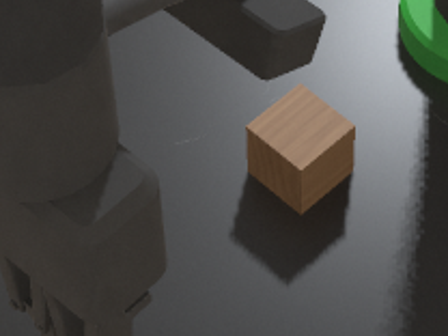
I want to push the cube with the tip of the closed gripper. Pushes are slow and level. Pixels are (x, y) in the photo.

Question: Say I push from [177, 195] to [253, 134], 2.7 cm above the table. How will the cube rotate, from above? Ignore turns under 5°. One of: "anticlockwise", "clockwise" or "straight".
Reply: clockwise
